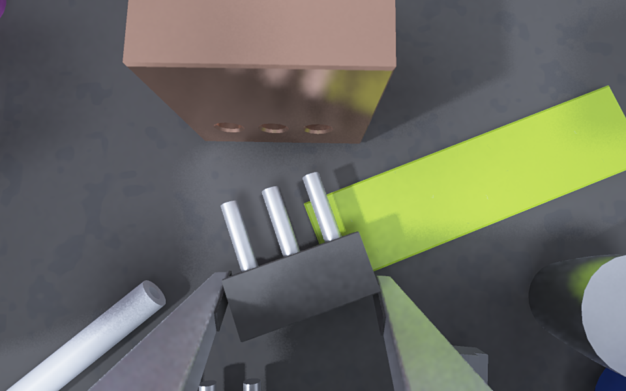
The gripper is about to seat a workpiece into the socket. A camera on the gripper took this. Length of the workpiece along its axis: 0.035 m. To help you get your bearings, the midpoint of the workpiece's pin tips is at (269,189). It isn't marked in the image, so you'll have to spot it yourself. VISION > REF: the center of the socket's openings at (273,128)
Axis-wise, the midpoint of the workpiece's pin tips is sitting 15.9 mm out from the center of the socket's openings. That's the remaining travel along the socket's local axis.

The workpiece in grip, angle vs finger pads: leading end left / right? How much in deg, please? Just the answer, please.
Left, 21°
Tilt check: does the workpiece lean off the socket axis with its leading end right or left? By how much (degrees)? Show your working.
Leading end at (269,189)
30 mm back along its center line: (305,293)
If it were straight, that would be at (266,299)
The difference has a component of 38.8 px right
At about 3.73 px/mm, that's 38.8 / 3.73 = 10.4 mm
Its back end leans asin(10.4 / 30) = 20° that way, so its leading end points left
So: Left, 20°
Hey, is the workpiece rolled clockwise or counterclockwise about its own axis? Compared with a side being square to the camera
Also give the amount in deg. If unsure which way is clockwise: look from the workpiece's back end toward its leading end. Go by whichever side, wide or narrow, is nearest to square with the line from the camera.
Counterclockwise, 4°
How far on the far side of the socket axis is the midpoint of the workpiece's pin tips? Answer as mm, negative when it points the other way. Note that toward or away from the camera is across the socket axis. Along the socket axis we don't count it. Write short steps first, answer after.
Leading end at (269,189), socket at (273,128)
Gap along the axis ≈ 15.9 mm
Pushed straight in, it lands at (271,134)
Its miss has a component of 5.7 px away from the camera
Scale that way ≈ 1.1 px/mm
Offset = 5.7 / 1.1 = 5.2 mm
So: 5.2
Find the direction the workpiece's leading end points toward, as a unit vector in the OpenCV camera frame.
[-0.33, -0.94, 0.12]
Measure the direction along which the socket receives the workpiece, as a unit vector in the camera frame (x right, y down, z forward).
[0.02, -0.99, 0.13]
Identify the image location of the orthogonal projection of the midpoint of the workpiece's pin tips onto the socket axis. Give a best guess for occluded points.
(271,186)
